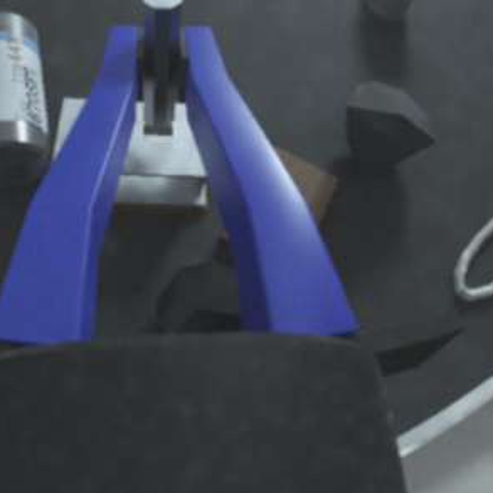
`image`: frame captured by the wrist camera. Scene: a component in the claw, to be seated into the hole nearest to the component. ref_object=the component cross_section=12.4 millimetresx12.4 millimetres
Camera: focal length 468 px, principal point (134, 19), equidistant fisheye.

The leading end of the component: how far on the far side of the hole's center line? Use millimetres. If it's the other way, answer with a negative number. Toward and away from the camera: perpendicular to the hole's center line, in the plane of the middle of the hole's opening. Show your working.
Tip at (158, 116), hole at (158, 130)
Gap along the axis ≈ 12.3 mm
Pushed straight in, it lands at (157, 134)
Its miss has a component of 4.4 px nearer to the camera
Scale that way ≈ 1.86 px/mm
Offset = 4.4 / 1.86 = 2.4 mm
Answer: -2.4
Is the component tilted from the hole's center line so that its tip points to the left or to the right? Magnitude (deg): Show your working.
Tip at (158, 116)
50 mm back along its center line: (162, 12)
If it were straight, that would be at (167, 19)
The difference has a component of 6.2 px to the left
At about 3.01 px/mm, that's 6.2 / 3.01 = 2.1 mm
Its back end leans asin(2.1 / 50) = 2° that way, so its tip points to the right
Answer: Right, 2 degrees
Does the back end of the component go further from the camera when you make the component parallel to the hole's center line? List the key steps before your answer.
If it were straight, the component would be seen about 39° from end-on
It's seen about 44° from end-on
Its back end leans 44 - 39 = 5° further from the camera, so its tip points nearer to the camera
Answer: No
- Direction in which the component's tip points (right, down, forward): [0.01, 0.82, 0.57]
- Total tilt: 5 degrees
